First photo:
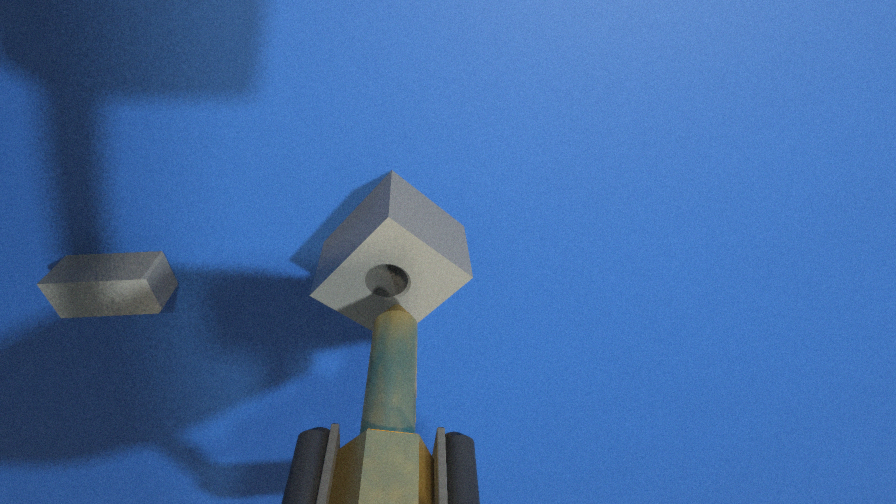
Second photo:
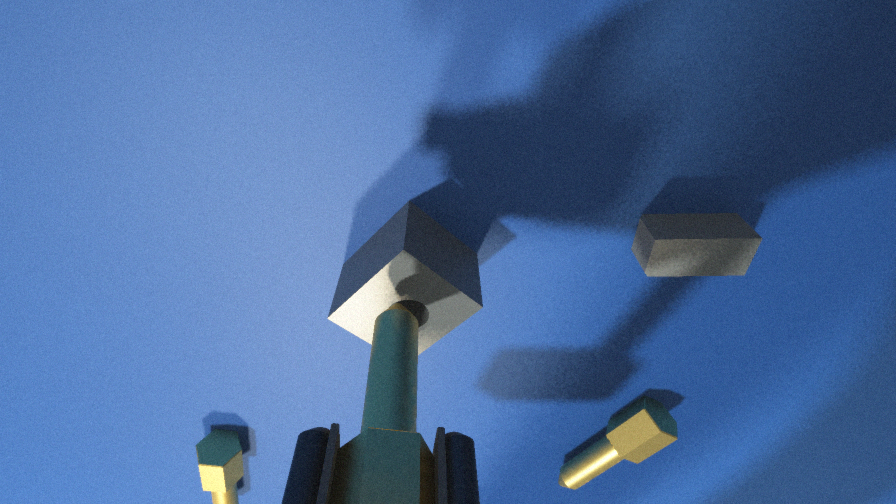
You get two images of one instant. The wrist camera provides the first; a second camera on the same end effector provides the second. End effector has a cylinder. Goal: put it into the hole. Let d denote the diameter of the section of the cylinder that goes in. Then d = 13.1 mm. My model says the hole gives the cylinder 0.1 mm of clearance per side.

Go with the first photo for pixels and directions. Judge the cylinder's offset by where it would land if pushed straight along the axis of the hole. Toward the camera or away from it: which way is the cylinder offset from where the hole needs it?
Away
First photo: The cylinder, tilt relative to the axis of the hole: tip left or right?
Right
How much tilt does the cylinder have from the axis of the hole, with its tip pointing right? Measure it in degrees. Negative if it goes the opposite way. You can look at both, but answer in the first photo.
2
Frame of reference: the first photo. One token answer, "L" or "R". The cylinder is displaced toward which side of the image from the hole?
R
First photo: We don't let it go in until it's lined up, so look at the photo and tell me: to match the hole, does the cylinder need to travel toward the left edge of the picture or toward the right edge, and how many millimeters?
Toward the left edge, 3.7 mm
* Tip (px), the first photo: (397, 307)
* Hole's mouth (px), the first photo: (386, 282)
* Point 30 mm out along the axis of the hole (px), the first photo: (381, 359)
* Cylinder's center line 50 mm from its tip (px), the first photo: (385, 464)
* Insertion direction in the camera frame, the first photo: [-0.06, -0.58, 0.81]
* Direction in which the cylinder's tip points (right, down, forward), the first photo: [-0.03, -0.58, 0.81]
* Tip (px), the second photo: (397, 306)
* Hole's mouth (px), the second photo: (408, 316)
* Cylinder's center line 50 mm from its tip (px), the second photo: (386, 463)
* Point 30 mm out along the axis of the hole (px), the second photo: (402, 394)
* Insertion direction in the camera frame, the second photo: [0.00, -0.58, 0.81]
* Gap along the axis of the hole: 3.4 mm
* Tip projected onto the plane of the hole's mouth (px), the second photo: (398, 299)
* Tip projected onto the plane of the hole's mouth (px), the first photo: (397, 300)
